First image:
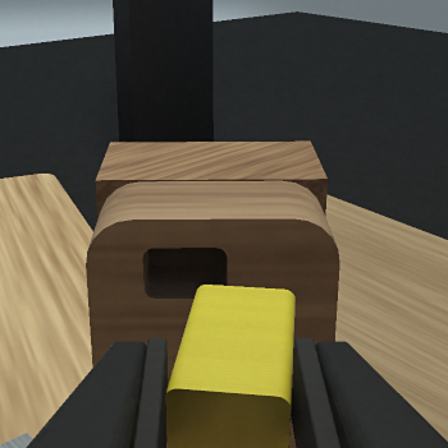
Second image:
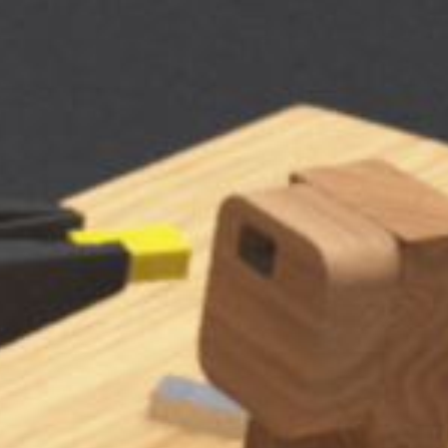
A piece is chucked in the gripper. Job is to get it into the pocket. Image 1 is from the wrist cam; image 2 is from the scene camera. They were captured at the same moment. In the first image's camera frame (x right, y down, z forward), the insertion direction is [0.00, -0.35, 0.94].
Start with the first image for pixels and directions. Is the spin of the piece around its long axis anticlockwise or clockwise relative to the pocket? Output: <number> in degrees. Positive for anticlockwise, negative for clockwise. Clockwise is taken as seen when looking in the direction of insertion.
0

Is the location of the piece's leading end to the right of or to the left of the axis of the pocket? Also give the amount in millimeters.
10.1 mm right

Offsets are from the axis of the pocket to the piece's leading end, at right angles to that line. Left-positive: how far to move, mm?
10.1 mm

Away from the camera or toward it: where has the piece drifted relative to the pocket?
Toward it

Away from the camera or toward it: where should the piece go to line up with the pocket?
Away from it

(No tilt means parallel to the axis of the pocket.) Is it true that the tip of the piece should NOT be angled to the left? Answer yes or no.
no

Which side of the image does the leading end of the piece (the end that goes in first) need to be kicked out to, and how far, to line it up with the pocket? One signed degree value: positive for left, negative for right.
8°
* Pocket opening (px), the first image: (185, 273)
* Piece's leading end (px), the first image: (244, 315)
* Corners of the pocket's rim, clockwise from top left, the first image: (142, 248), (227, 247), (226, 298), (144, 298)
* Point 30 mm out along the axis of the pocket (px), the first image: (181, 359)
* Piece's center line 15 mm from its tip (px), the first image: (235, 370)
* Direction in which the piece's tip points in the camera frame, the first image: [0.13, -0.34, 0.93]
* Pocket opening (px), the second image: (256, 250)
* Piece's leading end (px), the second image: (177, 251)
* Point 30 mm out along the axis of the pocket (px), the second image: (155, 266)
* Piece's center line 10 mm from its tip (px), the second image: (139, 254)
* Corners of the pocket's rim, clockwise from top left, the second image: (241, 219), (278, 242), (271, 281), (235, 257)
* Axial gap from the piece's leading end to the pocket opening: 31.0 mm
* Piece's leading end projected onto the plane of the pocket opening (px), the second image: (284, 234)
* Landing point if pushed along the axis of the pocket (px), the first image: (236, 233)

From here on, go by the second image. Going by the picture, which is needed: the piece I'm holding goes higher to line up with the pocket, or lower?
lower

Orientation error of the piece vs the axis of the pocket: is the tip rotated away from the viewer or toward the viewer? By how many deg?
7° toward

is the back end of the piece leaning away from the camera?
yes
